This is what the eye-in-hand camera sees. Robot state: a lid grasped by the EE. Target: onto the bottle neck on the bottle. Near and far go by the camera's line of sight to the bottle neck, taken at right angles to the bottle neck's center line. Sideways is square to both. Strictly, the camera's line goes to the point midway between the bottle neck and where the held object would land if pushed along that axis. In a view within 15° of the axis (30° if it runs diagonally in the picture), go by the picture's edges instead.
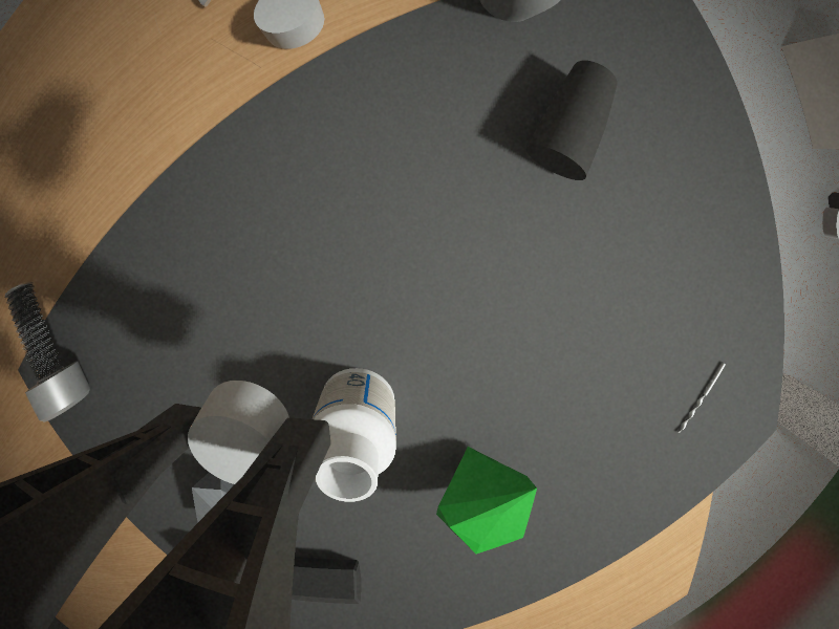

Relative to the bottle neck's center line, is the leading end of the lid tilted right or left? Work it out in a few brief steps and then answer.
Leading end at (248, 416)
10 mm back along its center line: (237, 441)
If it were straight, that would be at (235, 437)
The difference has a component of 3.4 px right
At about 3.92 px/mm, that's 3.4 / 3.92 = 0.9 mm
Its tail end leans asin(0.9 / 10) = 5° that way, so its leading end points left
Final answer: left
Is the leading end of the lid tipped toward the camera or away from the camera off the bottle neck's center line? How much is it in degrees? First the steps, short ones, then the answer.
Leading end at (248, 416)
10 mm back along its center line: (237, 441)
If it were straight, that would be at (235, 437)
The difference has a component of 2.9 px away from the camera
At about 2.9 px/mm, that's 2.9 / 2.9 = 1.0 mm
Its tail end leans asin(1.0 / 10) = 6° that way, so its leading end points toward the camera
Final answer: toward, 6°
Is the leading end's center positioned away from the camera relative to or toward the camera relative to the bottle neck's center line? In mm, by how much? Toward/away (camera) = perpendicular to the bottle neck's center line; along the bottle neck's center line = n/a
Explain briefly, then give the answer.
Leading end at (248, 416), bottle neck at (345, 481)
Gap along the axis ≈ 3.5 mm
Pushed straight on, it lands at (252, 409)
Its miss has a component of 33.0 px toward the camera
Scale that way ≈ 2.56 px/mm
Offset = 33.0 / 2.56 = 12.9 mm
Final answer: toward, 12.9 mm
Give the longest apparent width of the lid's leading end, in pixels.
87 px
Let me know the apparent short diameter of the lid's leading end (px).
61 px
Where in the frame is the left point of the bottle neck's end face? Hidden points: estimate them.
(315, 470)
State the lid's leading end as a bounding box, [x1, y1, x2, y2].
[208, 380, 290, 448]
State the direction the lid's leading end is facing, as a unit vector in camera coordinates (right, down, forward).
[-0.11, -0.40, 0.91]
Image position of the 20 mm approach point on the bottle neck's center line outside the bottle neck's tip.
(338, 530)
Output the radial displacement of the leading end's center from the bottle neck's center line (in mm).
34.9 mm
